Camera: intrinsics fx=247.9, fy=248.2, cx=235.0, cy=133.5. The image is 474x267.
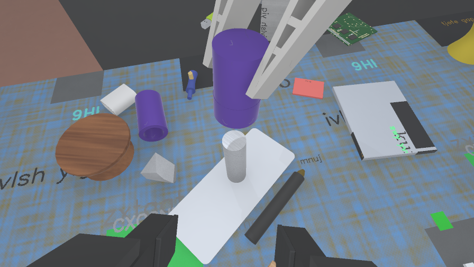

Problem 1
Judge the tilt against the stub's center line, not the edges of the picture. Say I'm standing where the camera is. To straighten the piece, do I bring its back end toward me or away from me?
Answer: Toward
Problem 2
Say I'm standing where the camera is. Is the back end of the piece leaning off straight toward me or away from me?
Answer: Away
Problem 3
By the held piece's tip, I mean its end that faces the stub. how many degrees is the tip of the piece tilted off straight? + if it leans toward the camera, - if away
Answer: +5°
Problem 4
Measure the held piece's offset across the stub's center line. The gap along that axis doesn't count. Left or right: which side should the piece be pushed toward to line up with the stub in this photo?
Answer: left
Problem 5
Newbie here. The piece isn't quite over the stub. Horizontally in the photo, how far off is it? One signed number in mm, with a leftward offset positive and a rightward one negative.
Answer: -2.3 mm
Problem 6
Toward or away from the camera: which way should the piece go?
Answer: Toward the camera
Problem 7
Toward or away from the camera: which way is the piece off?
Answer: Away from the camera
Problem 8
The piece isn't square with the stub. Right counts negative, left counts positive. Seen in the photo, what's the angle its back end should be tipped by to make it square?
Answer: 5°
